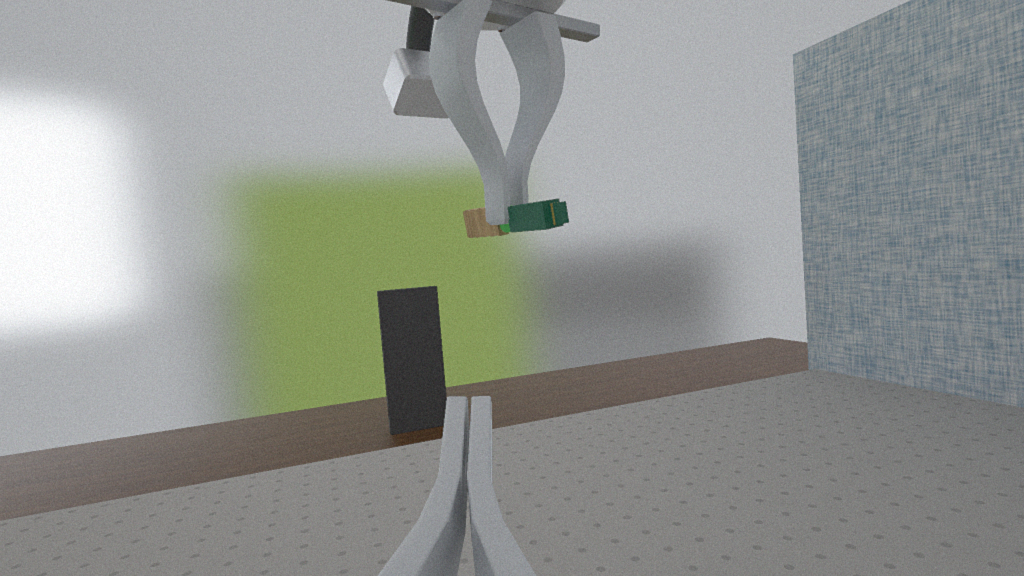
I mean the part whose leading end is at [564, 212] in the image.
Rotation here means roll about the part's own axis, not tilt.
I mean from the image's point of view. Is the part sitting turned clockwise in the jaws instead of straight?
No
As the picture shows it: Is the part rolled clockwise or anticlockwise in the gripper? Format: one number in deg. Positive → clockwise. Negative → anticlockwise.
-9
